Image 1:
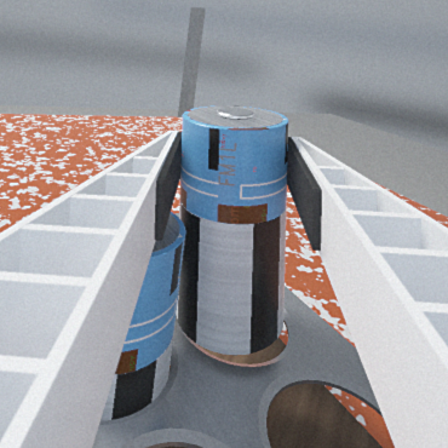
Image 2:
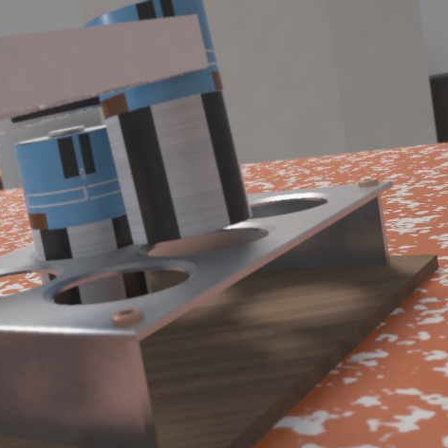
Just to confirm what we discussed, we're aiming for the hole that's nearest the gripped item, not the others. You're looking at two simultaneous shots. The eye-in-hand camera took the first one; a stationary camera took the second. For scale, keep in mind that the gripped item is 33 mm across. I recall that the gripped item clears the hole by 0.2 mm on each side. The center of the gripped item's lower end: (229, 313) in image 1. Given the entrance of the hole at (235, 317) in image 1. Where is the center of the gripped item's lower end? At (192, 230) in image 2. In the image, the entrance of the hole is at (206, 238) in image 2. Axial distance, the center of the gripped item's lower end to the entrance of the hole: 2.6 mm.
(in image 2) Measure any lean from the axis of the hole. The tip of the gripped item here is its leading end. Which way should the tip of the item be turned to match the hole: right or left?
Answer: Left
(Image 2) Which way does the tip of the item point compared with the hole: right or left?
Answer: Right
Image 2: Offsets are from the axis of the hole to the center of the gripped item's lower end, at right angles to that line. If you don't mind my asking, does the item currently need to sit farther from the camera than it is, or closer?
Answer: closer
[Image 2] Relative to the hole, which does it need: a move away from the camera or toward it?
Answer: toward
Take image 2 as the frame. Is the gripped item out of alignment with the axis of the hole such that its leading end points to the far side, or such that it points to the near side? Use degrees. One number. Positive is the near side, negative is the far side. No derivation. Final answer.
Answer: +4
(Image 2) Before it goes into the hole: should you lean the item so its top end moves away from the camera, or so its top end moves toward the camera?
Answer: toward
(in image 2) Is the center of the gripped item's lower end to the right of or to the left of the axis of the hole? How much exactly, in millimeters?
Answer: 3 mm left
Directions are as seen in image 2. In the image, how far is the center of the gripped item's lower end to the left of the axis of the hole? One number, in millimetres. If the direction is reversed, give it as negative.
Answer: +3
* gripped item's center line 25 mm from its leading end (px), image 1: (231, 231)
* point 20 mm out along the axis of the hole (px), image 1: (242, 253)
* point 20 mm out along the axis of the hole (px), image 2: (193, 166)
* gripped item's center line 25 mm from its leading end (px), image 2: (171, 142)
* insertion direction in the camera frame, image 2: [0.19, 0.97, 0.14]
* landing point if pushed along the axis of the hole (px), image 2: (194, 239)
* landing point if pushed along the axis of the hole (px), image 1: (228, 322)
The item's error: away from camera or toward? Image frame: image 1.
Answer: Toward the camera.
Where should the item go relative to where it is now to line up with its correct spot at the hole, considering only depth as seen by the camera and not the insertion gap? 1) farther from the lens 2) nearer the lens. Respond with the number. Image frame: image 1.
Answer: 1
